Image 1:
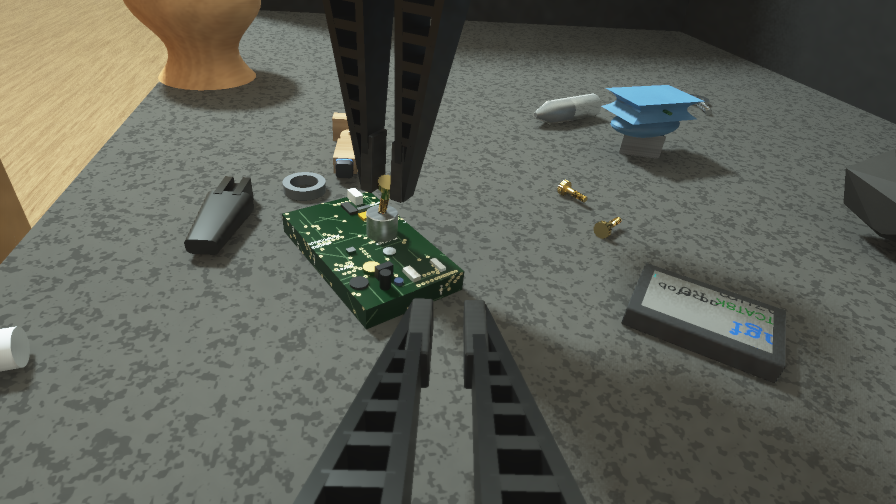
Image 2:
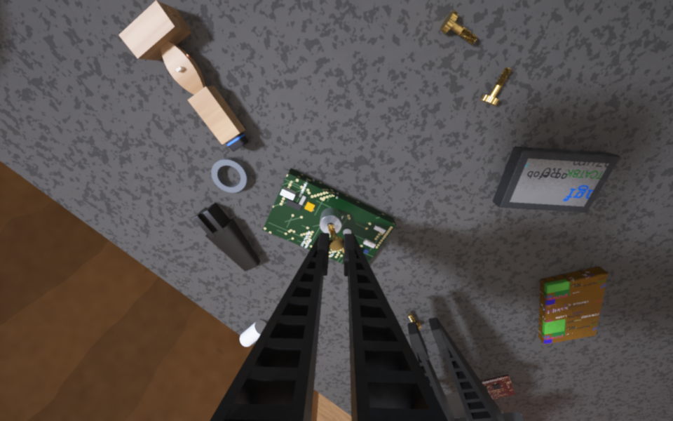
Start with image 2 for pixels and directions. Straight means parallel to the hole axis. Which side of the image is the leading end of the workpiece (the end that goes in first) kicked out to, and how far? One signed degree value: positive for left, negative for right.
16°

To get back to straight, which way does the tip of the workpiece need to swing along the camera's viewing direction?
Away from the camera

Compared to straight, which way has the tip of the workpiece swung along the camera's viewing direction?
Toward the camera
